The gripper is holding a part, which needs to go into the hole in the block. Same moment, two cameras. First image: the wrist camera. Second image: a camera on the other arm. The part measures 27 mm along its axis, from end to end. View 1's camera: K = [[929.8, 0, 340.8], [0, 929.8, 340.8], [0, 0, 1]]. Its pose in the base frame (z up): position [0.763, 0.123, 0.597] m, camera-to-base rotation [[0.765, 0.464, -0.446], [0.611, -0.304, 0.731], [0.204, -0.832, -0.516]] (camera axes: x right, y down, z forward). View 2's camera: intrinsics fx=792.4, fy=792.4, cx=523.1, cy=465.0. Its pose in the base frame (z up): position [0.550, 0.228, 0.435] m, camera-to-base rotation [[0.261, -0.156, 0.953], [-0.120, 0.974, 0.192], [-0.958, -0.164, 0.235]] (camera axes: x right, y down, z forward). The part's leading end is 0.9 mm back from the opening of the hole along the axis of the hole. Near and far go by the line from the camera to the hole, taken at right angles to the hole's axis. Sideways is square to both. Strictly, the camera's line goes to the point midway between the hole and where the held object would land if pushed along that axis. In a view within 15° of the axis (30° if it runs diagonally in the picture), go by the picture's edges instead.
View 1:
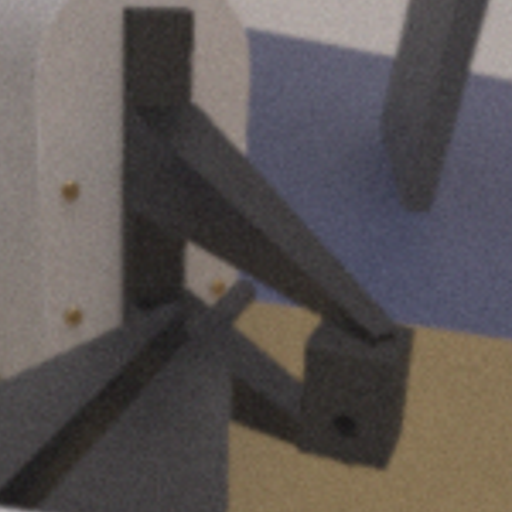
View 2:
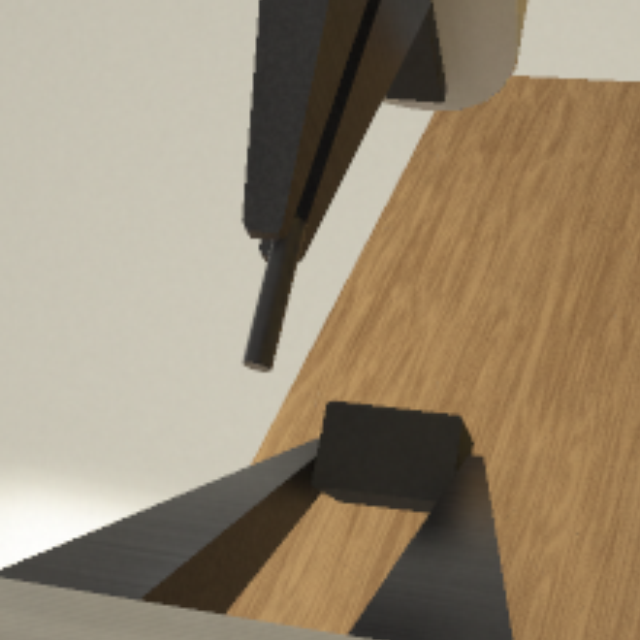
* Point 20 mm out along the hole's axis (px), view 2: x=439, y=323
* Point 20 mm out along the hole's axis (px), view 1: x=314, y=478
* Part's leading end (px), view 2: x=256, y=367
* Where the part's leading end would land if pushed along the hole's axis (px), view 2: x=255, y=372
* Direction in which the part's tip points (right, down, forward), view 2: [-0.15, 0.96, -0.22]
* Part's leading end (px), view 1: x=245, y=290
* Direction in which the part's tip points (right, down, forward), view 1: [0.24, -0.41, 0.88]
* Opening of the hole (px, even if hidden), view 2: x=423, y=422
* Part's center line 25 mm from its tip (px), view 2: x=289, y=232
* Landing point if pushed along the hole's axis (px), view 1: x=246, y=288
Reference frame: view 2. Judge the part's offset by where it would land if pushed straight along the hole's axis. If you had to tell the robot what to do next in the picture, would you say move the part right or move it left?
I'd say move it right.
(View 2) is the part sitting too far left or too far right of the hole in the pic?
too far left
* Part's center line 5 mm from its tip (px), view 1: x=236, y=300
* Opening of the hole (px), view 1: x=343, y=425
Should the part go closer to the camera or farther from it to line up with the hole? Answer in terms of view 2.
Farther
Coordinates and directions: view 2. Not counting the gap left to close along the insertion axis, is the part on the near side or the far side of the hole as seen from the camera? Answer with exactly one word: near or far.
near
